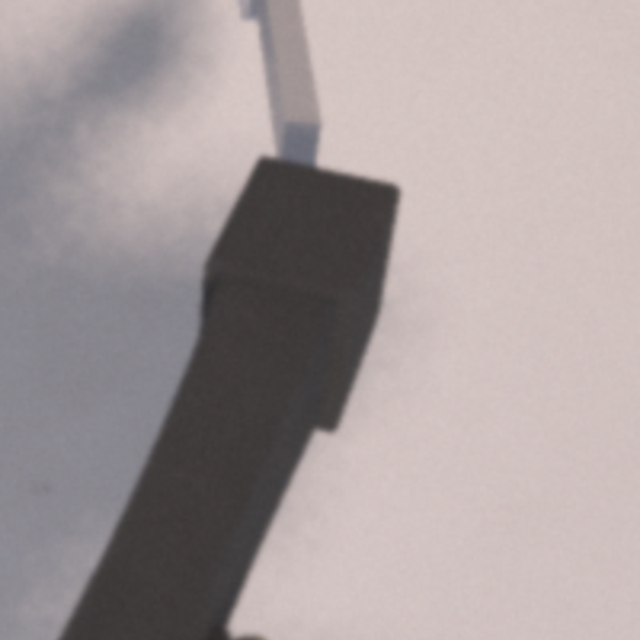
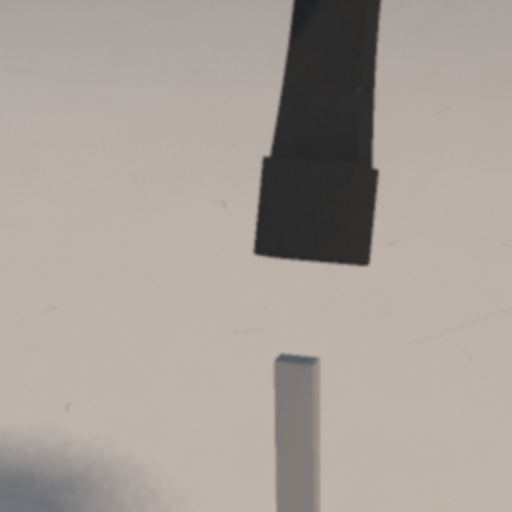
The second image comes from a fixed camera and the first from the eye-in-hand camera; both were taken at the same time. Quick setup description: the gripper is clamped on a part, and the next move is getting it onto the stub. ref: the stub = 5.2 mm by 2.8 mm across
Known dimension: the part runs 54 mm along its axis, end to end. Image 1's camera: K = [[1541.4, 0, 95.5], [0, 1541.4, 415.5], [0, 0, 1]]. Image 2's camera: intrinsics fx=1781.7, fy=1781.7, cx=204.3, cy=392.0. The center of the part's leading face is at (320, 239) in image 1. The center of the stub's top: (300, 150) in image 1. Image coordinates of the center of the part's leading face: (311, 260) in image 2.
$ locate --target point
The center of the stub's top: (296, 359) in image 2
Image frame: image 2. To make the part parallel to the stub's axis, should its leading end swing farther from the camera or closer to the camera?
Farther
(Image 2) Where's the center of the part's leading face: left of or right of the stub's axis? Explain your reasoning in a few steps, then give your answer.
Leading end at (311, 260), stub at (296, 359)
Gap along the axis ≈ 13.4 mm
Pushed straight on, it lands at (312, 360)
Its miss has a component of 15.7 px right
Scale that way ≈ 7.86 px/mm
Offset = 15.7 / 7.86 = 2.0 mm
Answer: Right
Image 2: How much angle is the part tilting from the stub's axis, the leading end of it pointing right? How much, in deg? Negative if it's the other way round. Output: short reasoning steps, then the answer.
Leading end at (311, 260)
30 mm back along its center line: (335, 18)
If it were straight, that would be at (310, 18)
The difference has a component of 26.4 px right
At about 8.32 px/mm, that's 26.4 / 8.32 = 3.2 mm
Its tail end leans asin(3.2 / 30) = 6° that way, so its leading end points left
Answer: -6
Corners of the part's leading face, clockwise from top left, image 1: (258, 150), (403, 182), (379, 322), (245, 290)
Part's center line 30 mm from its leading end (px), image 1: (187, 548)
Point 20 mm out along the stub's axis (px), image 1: (327, 324)
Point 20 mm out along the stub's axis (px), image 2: (295, 208)
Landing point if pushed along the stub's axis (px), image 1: (302, 128)
